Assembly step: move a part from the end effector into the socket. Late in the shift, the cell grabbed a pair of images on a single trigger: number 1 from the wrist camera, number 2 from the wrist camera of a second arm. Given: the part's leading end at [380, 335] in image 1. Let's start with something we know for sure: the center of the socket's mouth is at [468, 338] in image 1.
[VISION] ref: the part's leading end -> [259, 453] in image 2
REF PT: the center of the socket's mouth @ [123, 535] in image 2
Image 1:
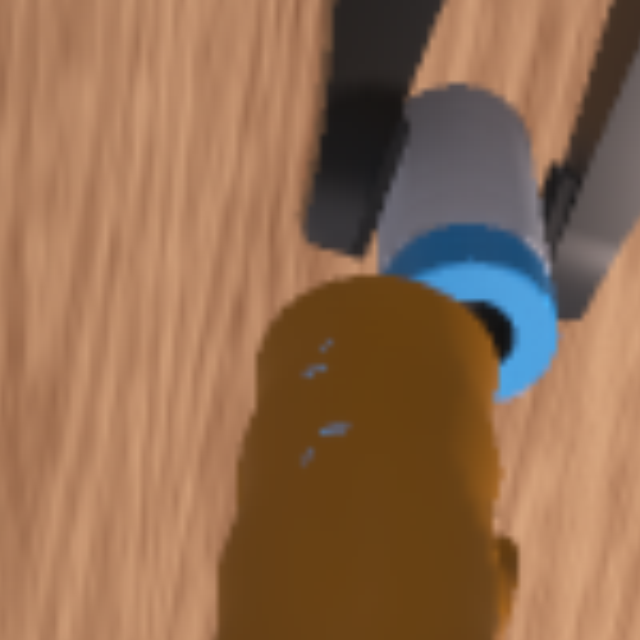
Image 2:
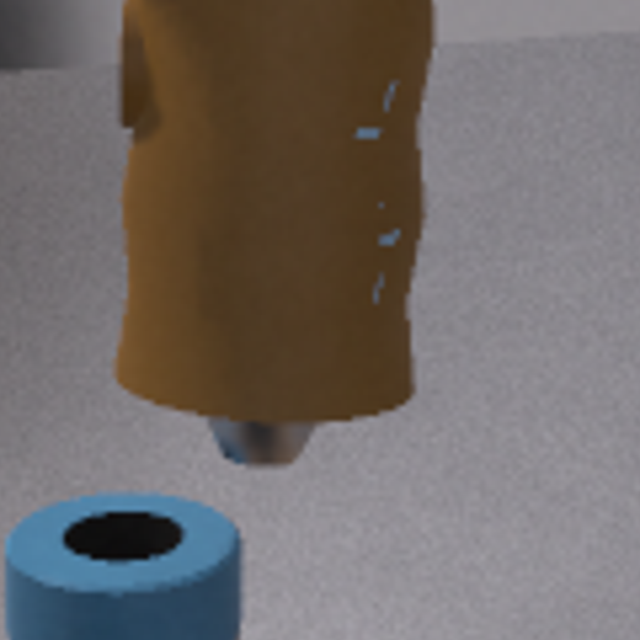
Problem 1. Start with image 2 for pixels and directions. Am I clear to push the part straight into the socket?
Not yet. Swing the part's back end 3° left, pivoting on its tip. Shift the part 10.9 mm left and 3.1 mm away from the camera. Then guide it straight in.
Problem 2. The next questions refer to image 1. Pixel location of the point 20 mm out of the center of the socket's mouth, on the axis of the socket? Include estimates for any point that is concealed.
[478, 469]
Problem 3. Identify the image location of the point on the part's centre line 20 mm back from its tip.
[369, 474]
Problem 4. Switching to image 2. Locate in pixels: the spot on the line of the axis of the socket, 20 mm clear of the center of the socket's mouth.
[122, 293]
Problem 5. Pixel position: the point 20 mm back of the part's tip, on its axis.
[272, 201]
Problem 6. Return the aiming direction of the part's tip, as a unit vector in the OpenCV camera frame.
[-0.05, 1.00, 0.09]
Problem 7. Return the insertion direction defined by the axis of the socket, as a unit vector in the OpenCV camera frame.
[0.00, 0.99, 0.10]
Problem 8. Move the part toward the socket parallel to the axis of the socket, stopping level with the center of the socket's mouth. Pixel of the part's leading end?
[259, 550]
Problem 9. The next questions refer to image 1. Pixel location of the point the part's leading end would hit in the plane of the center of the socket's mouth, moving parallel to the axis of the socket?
[380, 288]
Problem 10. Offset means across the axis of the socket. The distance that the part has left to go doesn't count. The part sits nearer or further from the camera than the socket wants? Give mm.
Nearer, 6.8 mm.
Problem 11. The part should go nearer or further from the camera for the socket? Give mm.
Further, 6.8 mm.
